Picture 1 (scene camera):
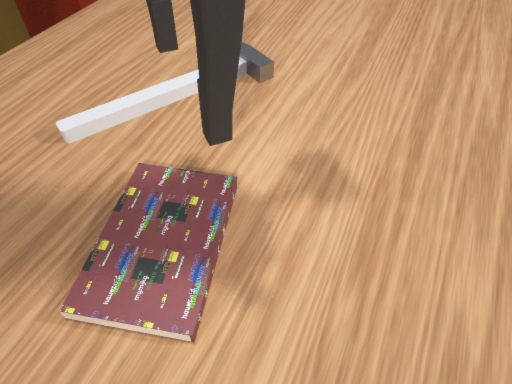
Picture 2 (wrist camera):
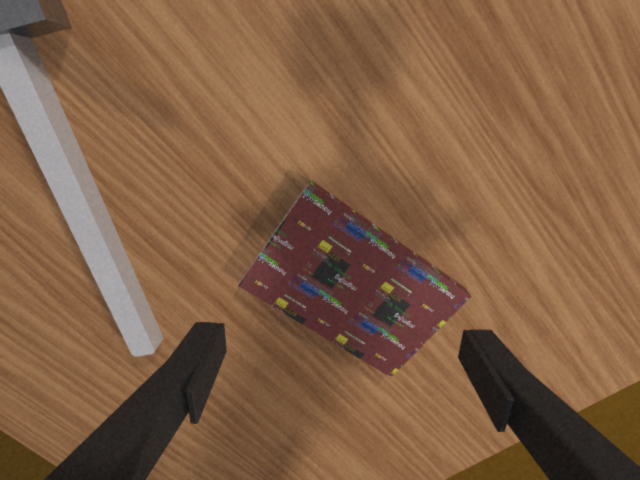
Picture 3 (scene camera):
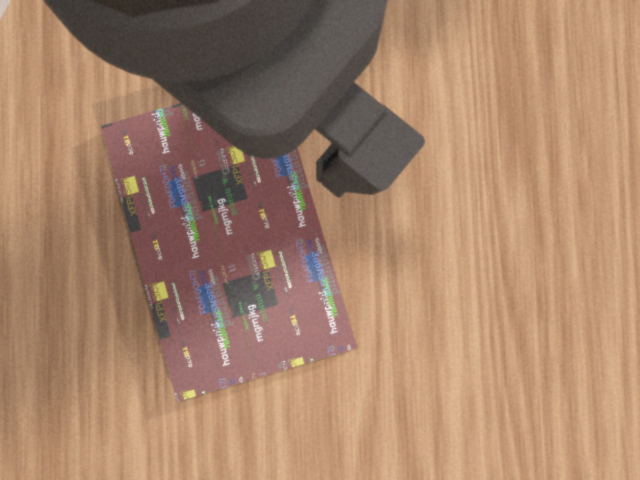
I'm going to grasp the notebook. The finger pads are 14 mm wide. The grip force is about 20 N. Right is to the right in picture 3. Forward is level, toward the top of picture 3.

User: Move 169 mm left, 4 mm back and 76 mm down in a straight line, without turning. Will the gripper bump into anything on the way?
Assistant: No
